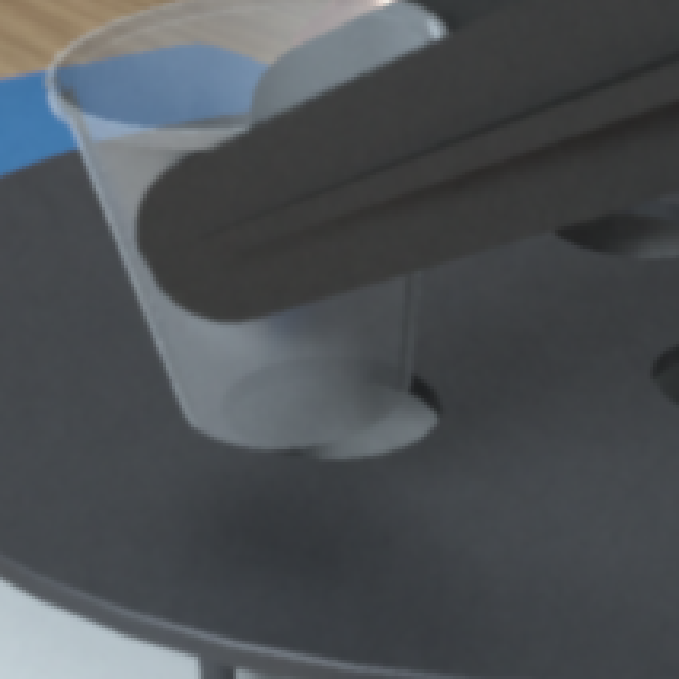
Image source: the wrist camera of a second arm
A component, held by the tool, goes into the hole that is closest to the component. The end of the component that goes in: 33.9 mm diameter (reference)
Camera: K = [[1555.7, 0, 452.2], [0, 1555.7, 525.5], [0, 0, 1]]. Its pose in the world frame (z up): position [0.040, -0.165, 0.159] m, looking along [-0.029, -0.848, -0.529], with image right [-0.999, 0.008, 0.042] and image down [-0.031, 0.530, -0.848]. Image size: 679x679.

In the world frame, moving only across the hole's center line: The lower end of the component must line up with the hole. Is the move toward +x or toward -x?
-x

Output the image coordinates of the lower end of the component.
[296, 384]

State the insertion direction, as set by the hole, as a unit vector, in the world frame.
[0.00, 0.00, -1.00]

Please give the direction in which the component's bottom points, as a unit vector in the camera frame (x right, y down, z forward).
[0.07, 0.80, 0.59]

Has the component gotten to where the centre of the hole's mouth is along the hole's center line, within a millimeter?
No

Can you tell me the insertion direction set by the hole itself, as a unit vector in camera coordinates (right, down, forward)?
[-0.04, 0.85, 0.53]

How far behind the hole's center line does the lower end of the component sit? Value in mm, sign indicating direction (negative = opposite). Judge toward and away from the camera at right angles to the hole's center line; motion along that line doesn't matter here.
-22

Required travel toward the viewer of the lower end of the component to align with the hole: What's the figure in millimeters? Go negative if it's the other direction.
-22

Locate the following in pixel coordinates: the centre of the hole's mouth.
[331, 404]

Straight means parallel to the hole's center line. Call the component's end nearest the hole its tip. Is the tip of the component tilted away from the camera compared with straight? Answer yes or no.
yes

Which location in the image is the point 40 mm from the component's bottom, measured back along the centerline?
[258, 124]

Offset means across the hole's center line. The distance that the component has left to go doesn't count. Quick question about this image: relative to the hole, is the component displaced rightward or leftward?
It's displaced leftward.

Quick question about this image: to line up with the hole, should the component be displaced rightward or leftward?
It should be displaced rightward.

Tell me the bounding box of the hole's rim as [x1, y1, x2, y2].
[221, 356, 440, 458]

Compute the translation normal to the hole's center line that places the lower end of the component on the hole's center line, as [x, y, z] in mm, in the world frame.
[-3.9, -21.9, 0.0]

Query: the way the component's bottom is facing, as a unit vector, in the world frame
[-0.11, -0.08, -0.99]

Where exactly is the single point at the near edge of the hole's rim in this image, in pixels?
[333, 458]

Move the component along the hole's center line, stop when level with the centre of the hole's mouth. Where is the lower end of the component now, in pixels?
[297, 470]

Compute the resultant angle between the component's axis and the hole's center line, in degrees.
8°
